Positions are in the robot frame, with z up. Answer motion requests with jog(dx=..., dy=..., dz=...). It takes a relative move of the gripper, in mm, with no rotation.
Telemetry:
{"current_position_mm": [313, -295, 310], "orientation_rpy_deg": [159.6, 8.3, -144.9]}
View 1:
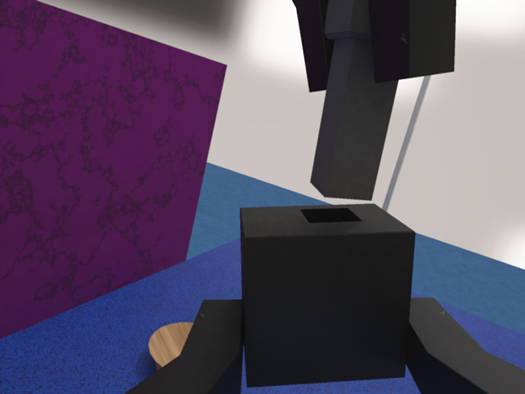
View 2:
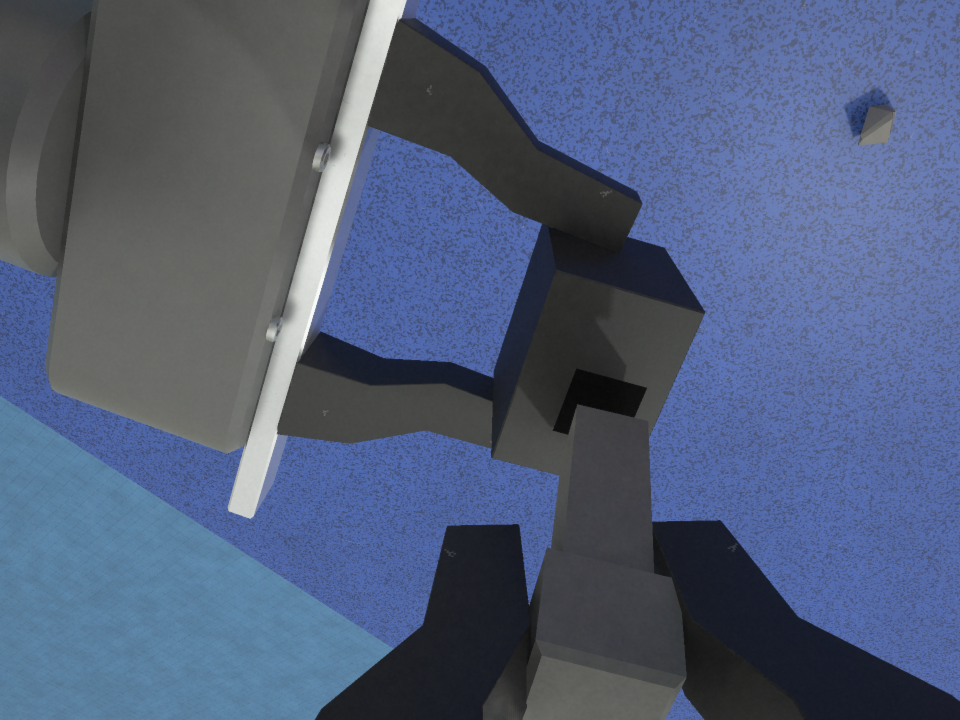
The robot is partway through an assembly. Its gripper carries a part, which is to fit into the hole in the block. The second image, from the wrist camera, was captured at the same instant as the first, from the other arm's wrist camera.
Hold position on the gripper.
jog(dx=0, dy=0, dz=0)

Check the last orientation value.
[159.6, 8.3, -144.9]
